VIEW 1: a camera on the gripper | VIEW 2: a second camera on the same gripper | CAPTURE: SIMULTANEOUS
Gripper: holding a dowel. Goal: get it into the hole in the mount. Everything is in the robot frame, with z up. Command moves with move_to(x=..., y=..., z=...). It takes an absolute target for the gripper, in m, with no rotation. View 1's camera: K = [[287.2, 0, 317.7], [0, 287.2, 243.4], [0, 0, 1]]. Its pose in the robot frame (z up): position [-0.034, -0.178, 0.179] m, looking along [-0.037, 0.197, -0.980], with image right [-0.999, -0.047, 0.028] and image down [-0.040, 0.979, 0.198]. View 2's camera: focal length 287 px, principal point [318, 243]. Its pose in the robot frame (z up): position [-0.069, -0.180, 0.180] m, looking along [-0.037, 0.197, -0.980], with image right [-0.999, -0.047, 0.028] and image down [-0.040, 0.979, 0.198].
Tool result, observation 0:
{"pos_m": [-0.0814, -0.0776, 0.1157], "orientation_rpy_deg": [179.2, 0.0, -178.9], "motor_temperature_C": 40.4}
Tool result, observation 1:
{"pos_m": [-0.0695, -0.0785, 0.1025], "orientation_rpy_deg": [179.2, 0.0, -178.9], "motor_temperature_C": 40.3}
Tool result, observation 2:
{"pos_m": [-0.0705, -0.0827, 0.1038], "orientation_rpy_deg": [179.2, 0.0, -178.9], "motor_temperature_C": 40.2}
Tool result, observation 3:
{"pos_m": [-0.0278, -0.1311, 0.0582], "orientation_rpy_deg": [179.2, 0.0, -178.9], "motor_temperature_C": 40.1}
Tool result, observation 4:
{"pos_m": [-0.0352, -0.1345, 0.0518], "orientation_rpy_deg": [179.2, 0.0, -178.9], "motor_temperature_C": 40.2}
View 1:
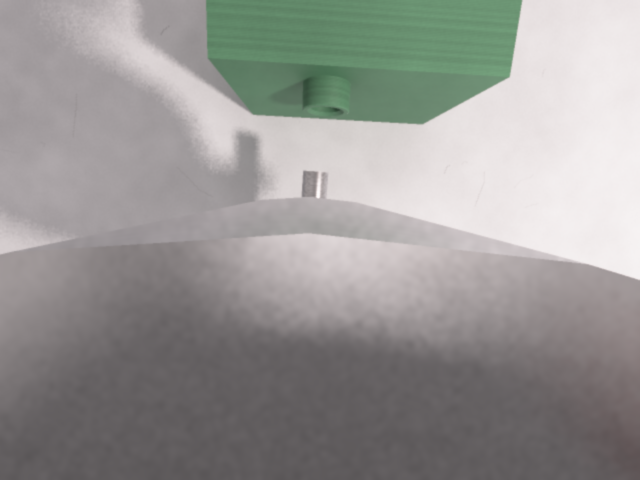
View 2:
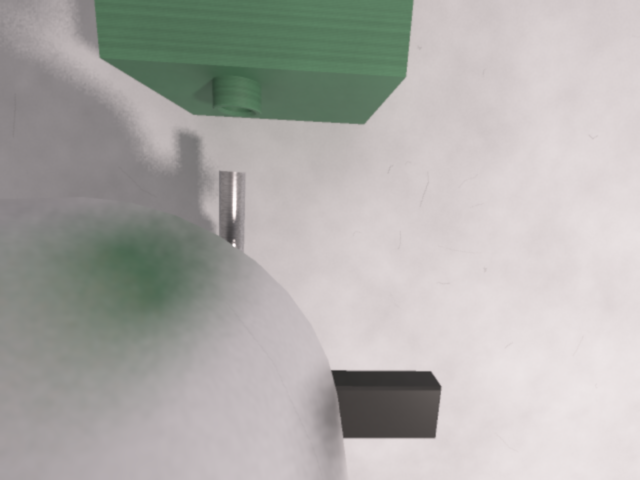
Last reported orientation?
[179.2, 0.0, -178.9]

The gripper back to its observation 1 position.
move_to(x=-0.0695, y=-0.0785, z=0.1025)
